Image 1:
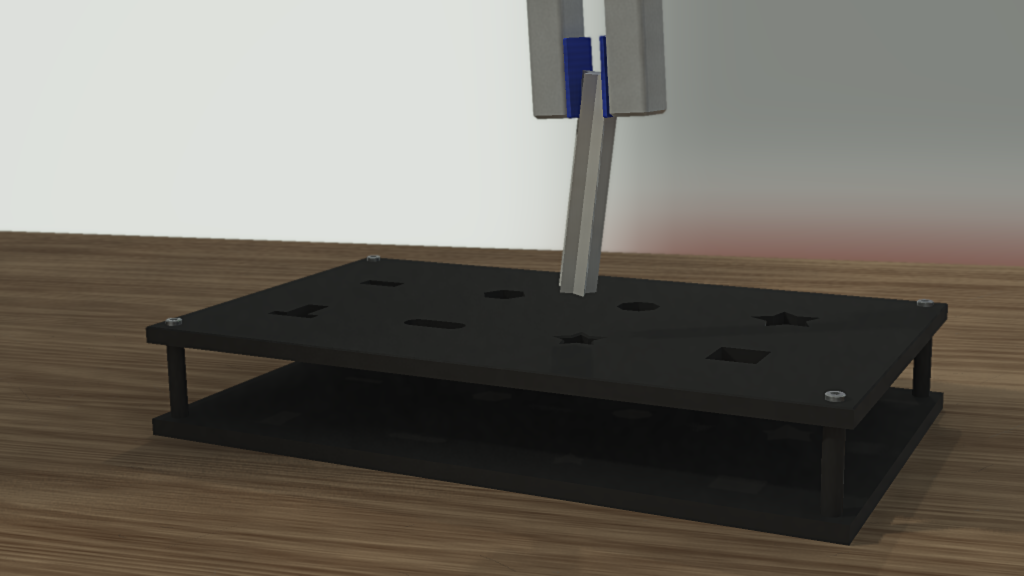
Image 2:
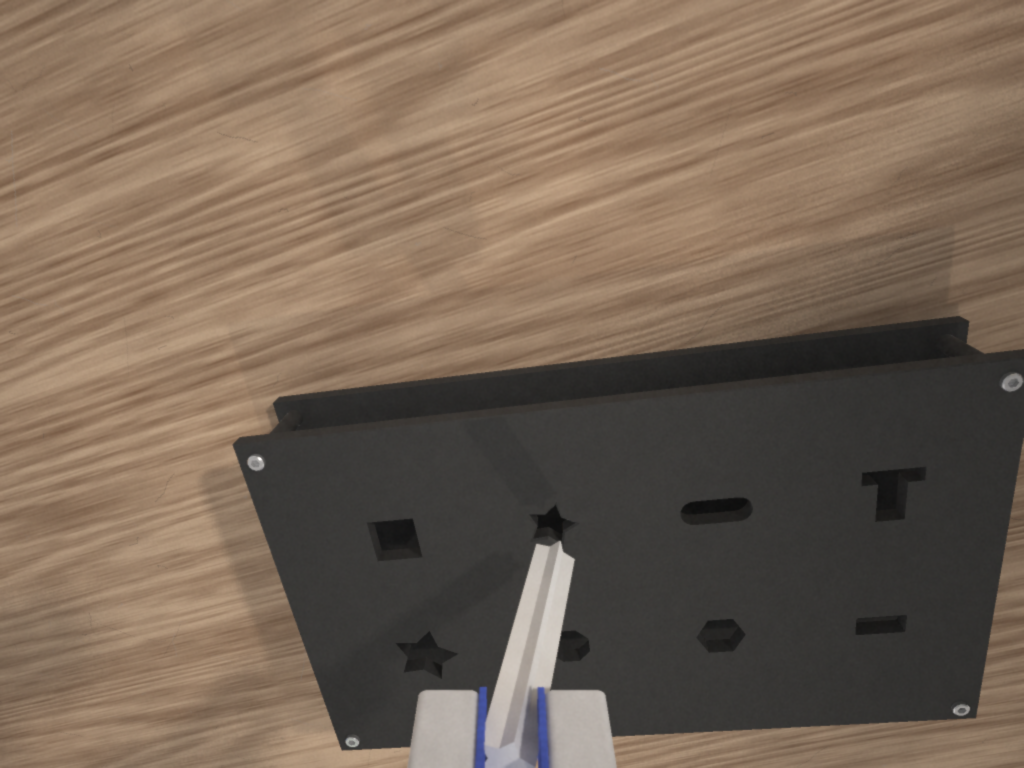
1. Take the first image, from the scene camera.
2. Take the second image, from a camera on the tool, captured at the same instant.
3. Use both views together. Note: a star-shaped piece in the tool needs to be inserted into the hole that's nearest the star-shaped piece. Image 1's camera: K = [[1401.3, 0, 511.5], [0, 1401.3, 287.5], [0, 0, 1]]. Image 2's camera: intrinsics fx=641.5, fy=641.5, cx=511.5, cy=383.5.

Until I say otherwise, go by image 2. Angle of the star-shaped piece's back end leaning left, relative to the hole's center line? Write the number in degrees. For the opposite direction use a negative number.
8

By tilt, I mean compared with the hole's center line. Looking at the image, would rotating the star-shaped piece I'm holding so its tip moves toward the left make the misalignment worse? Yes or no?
No
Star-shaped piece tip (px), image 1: (575,290)
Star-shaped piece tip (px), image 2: (553,556)
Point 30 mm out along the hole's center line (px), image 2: (550,604)
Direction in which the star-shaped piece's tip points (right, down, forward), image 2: [0.20, -0.37, 0.91]
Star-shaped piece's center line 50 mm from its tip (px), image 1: (597,101)
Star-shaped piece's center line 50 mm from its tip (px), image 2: (512,726)
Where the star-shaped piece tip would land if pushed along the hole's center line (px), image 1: (576,338)
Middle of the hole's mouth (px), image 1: (578,338)
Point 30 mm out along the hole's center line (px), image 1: (578,226)
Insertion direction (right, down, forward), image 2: [0.06, -0.39, 0.92]

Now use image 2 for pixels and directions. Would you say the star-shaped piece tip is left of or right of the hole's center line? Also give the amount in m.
Right, 0.0006 m

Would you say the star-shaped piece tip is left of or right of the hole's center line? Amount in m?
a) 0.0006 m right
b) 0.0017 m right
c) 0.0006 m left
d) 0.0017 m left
a

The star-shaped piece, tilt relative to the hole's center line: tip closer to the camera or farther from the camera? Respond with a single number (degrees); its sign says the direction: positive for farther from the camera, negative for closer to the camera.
1
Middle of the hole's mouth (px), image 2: (551,526)
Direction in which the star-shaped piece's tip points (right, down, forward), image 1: [-0.10, 0.95, 0.29]

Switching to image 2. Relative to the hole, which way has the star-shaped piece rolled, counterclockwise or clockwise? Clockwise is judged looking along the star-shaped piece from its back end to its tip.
Clockwise

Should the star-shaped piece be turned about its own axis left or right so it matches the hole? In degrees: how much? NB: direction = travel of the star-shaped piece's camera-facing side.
Left, 9°
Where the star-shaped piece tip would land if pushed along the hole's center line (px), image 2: (553,525)

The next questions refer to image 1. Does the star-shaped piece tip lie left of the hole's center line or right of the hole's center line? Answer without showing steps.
Left
